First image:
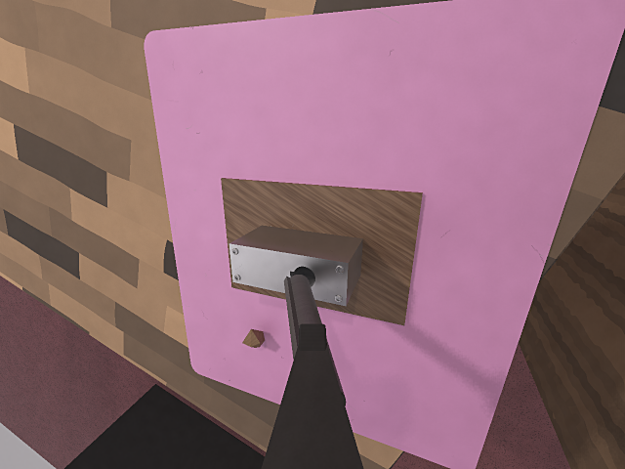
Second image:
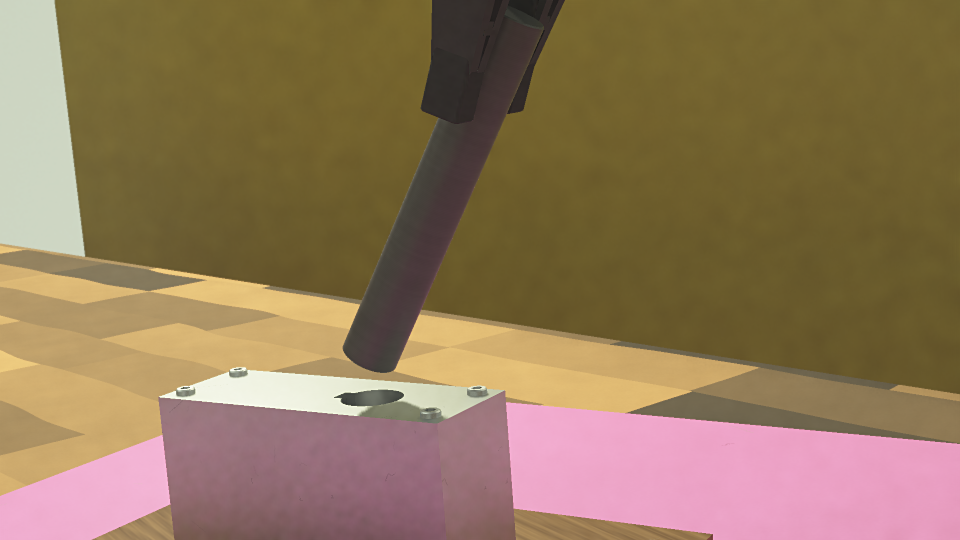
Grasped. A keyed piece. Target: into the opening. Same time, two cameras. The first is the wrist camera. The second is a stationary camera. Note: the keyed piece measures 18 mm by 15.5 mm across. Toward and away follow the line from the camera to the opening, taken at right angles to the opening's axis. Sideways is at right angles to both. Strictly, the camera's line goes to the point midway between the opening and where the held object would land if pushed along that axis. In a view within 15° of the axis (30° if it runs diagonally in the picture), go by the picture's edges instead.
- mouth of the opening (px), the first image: [304, 277]
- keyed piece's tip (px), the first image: [298, 284]
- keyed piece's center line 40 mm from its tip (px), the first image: [305, 315]
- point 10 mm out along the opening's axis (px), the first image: [298, 283]
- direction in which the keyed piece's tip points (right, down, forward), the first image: [-0.15, -0.27, 0.95]
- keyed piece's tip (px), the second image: [368, 357]
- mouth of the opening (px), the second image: [372, 397]
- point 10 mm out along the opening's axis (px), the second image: [369, 361]
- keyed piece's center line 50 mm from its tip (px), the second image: [438, 195]
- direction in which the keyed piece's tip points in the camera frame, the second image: [-0.38, 0.86, 0.34]
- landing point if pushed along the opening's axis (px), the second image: [372, 397]
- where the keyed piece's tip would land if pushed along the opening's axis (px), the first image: [304, 277]
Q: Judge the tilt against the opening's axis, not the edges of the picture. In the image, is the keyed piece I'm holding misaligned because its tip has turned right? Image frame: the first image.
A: No
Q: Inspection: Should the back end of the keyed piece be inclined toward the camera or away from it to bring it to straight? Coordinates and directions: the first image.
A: The back end should be inclined 21° away from the camera.
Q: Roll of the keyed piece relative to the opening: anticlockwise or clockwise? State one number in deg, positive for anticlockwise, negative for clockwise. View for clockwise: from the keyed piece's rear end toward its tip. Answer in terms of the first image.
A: -30
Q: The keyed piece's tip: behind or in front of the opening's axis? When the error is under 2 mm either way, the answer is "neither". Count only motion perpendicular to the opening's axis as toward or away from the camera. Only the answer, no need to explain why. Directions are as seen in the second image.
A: neither
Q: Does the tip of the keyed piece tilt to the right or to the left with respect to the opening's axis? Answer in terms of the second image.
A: left
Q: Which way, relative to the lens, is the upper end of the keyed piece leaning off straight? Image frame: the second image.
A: Toward the lens
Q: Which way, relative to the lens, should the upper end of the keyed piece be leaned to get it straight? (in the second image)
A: Away from the lens
